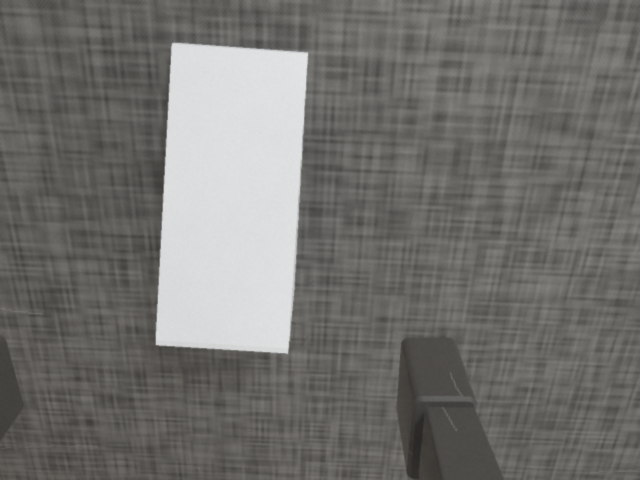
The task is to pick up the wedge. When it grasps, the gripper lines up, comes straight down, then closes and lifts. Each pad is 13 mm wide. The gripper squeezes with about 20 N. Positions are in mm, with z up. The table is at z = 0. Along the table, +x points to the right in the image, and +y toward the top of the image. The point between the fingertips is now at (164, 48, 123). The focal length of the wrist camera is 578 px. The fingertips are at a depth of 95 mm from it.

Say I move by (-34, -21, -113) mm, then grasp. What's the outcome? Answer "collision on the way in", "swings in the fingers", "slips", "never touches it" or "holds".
collision on the way in

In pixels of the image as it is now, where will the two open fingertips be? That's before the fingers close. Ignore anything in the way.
(88, 220) and (263, 221)

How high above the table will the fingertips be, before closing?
10 mm
